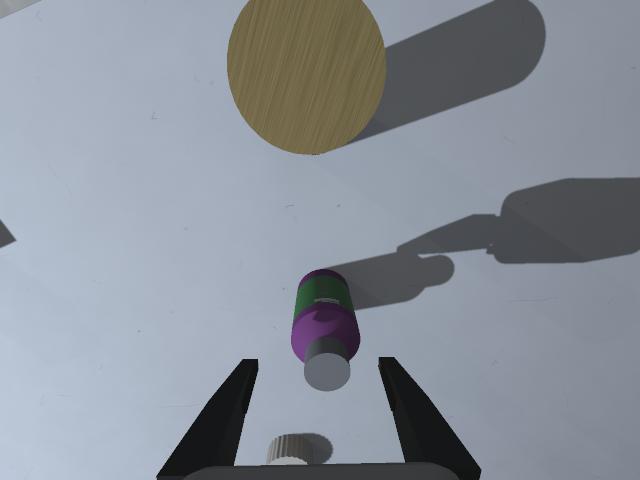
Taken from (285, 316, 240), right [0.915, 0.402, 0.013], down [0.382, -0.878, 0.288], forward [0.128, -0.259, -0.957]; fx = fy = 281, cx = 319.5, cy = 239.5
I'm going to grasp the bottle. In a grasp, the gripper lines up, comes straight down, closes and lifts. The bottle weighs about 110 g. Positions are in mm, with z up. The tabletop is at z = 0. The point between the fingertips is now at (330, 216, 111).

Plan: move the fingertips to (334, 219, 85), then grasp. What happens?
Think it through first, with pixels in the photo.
Open fingertips: (274, 333) and (377, 332)
Their height above the table: 85 mm
Way in: clear.
The fingers overlap it by 17 mm from their tips.
They meet a corner or a slope.
That's too steep for friction to hold.
Answer: It slips out as the fingers close.

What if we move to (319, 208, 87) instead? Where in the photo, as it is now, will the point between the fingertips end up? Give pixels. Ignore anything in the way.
(297, 340)

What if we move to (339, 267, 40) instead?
(356, 248)

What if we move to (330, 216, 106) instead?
(318, 356)

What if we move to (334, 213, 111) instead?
(322, 369)
